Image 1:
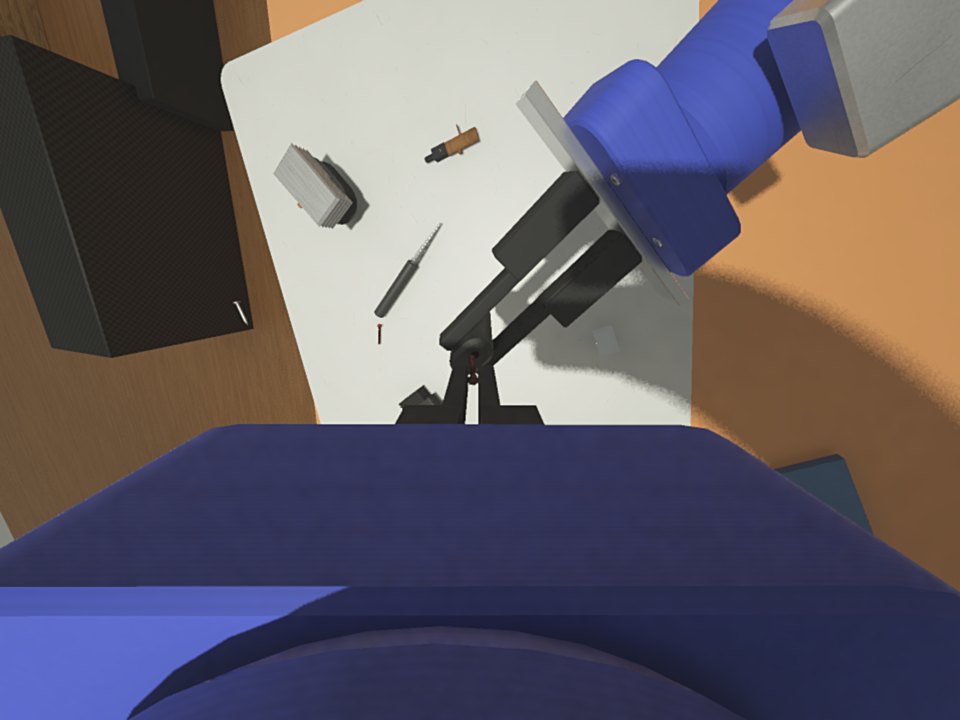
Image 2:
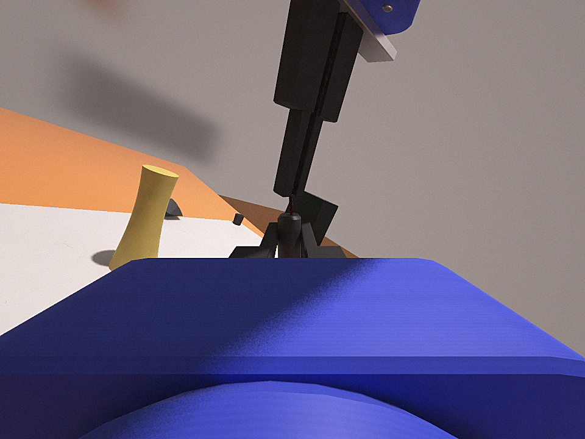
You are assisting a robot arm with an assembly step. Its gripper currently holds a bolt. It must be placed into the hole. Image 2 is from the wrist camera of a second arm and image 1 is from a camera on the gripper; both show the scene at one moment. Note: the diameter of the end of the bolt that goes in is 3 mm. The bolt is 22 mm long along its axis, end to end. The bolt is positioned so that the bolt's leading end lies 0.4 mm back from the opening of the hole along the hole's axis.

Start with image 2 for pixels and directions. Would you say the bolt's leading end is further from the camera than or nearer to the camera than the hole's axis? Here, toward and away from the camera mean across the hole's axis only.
further
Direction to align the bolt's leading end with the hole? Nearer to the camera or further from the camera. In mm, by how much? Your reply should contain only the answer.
1.9 mm nearer
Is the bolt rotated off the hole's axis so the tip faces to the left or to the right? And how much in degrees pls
2° right
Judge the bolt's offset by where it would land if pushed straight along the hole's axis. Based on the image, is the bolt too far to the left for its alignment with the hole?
No
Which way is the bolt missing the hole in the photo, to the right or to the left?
It's missing it to the right.
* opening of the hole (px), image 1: (475, 354)
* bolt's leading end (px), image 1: (471, 356)
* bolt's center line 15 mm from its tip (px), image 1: (472, 373)
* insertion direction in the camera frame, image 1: [0.00, -0.57, 0.82]
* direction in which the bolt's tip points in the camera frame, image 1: [-0.06, -0.57, 0.82]
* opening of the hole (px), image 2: (290, 215)
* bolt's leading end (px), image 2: (291, 214)
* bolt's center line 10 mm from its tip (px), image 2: (290, 200)
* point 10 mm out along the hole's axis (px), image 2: (290, 201)
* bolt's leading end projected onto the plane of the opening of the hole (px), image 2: (291, 214)
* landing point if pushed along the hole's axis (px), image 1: (471, 356)
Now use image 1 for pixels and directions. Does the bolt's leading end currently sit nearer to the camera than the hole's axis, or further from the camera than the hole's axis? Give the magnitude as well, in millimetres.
0.8 mm further
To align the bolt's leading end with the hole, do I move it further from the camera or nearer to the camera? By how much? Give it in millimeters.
0.8 mm nearer
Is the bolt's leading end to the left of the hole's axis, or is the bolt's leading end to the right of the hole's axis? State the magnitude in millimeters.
1.9 mm left
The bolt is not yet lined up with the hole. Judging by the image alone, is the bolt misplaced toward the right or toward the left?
Toward the left
